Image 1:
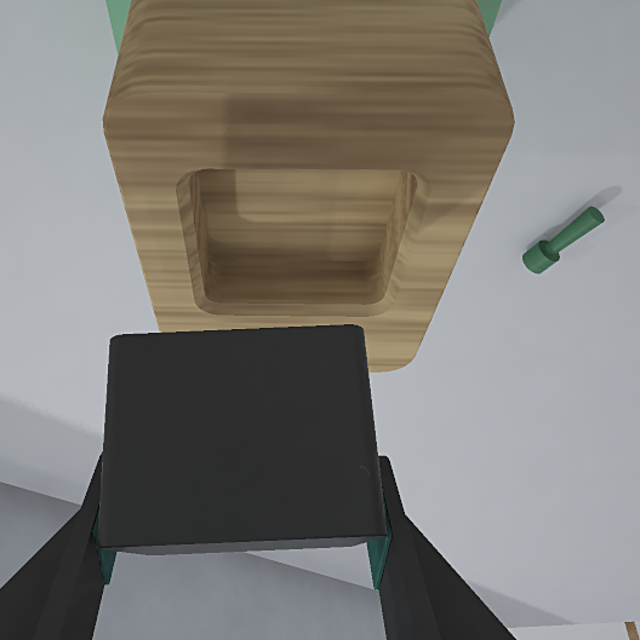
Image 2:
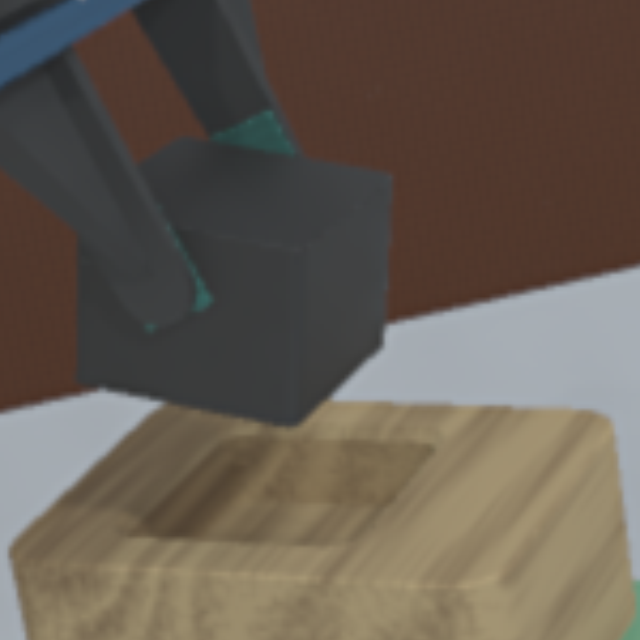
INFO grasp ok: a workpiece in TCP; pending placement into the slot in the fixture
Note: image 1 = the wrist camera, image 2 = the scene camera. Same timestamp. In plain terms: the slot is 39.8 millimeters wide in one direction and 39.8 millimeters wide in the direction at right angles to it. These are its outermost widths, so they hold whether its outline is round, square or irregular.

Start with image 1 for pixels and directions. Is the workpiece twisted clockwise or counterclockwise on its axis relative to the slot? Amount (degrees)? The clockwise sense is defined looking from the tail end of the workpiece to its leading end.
0.9 degrees counterclockwise
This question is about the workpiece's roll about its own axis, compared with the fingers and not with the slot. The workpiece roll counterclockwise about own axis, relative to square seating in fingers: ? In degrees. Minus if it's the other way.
2.0
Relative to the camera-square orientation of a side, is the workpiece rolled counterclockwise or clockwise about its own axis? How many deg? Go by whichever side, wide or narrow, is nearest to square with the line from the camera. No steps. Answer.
2.1 degrees counterclockwise
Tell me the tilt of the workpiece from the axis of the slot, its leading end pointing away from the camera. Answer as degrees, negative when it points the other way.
-10.1
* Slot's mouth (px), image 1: (298, 254)
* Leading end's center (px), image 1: (242, 369)
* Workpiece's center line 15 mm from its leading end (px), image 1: (244, 456)
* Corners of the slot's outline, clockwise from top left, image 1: (185, 177), (423, 179), (383, 312), (205, 310)
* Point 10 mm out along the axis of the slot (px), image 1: (299, 295)
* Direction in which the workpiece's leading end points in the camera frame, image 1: [-0.04, -0.92, 0.38]
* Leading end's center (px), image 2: (233, 362)
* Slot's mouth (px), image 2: (282, 480)
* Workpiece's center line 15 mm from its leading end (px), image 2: (236, 274)
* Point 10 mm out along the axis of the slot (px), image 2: (273, 424)
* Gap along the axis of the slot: 25.5 mm
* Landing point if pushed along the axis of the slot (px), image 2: (258, 508)
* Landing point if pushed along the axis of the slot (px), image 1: (246, 254)
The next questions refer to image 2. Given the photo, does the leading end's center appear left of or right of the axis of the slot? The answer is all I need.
Left
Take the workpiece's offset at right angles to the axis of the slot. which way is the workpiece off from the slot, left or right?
left
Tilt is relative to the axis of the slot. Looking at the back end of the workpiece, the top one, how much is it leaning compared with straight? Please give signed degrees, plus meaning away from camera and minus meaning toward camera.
-2.1°
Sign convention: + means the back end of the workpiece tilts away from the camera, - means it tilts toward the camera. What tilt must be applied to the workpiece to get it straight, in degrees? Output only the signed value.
+2.1
